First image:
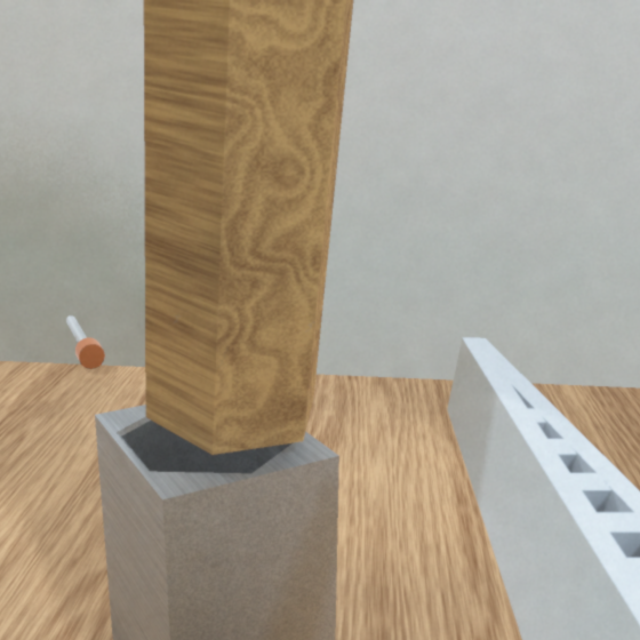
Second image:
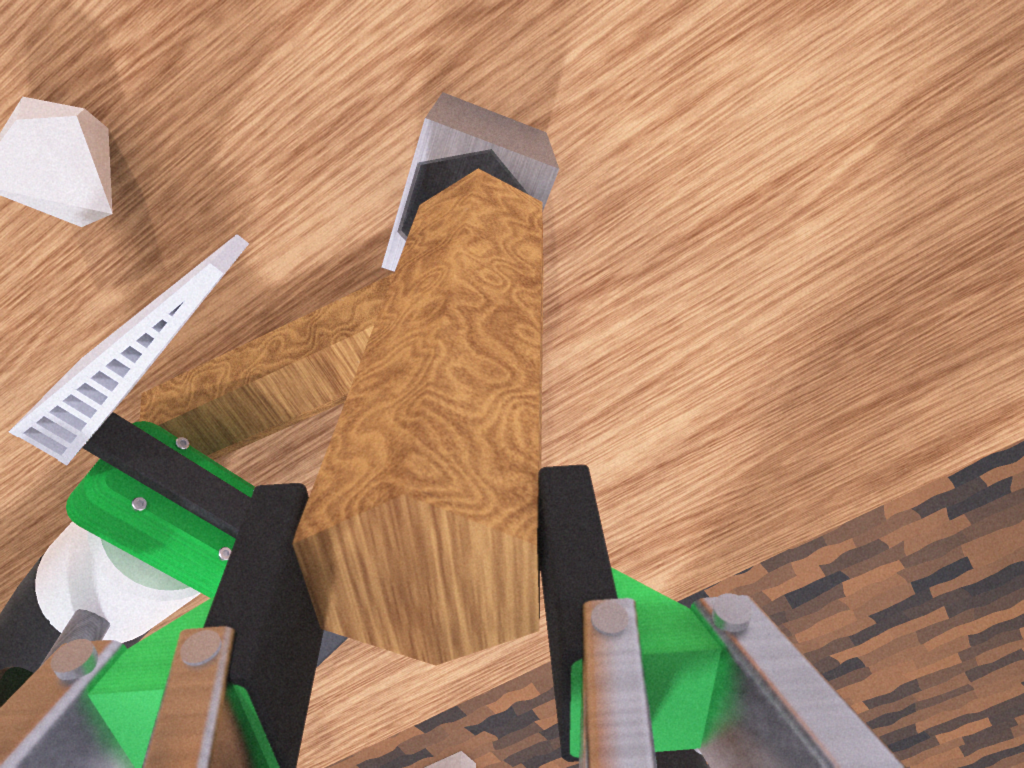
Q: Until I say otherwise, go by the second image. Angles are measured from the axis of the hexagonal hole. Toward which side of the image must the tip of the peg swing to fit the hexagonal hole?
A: Left
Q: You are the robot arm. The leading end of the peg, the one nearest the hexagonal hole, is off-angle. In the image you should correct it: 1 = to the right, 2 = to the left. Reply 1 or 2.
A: 2
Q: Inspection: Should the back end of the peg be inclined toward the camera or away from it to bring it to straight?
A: The back end should be inclined 8° toward the camera.
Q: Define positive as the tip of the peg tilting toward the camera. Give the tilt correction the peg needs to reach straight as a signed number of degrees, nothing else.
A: -8
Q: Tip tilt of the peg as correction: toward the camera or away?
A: As correction, the tip should be tilted 8° away from the camera.
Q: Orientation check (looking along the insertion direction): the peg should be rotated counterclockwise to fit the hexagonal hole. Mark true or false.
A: False
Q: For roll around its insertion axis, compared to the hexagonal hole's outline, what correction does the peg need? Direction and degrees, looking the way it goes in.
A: Clockwise 22°
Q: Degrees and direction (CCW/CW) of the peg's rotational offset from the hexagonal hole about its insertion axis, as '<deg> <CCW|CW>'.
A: 22 CCW
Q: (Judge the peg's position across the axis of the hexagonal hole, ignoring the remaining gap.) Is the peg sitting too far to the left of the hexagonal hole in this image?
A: No
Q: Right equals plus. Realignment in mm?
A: -5.2 mm
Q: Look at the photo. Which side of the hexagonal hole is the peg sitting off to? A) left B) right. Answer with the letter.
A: B
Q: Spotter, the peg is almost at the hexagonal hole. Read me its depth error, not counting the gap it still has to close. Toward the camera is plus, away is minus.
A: -2.6 mm
